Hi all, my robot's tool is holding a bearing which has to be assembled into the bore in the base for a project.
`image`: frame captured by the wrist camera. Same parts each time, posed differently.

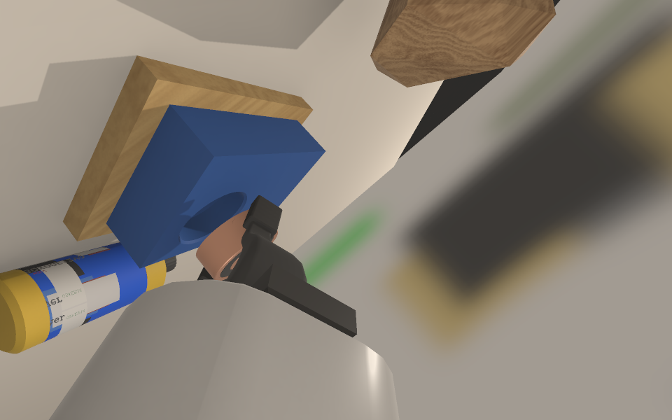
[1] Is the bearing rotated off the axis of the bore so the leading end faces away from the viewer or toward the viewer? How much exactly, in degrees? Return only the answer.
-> 0°

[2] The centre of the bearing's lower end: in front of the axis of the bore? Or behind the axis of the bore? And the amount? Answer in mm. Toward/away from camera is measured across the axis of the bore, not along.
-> 5.5 mm in front

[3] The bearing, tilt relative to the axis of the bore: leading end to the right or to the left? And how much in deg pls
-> 0°
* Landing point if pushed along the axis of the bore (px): [213, 213]

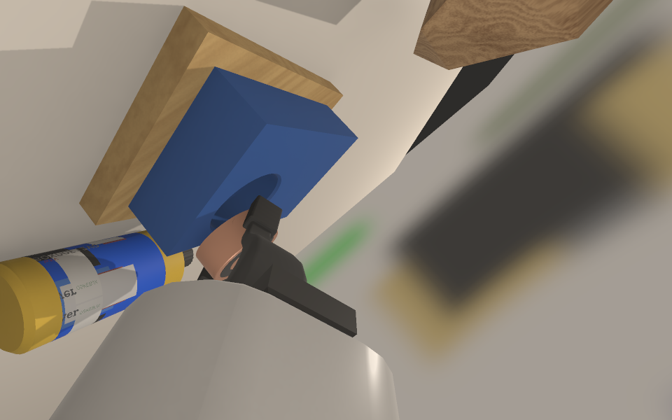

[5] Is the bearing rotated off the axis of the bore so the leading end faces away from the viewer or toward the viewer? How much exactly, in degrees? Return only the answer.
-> 0°

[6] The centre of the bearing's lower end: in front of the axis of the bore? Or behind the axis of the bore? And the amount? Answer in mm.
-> 10.5 mm behind

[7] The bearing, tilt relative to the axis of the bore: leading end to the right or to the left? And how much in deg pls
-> 0°
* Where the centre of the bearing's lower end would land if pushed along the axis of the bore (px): [226, 229]
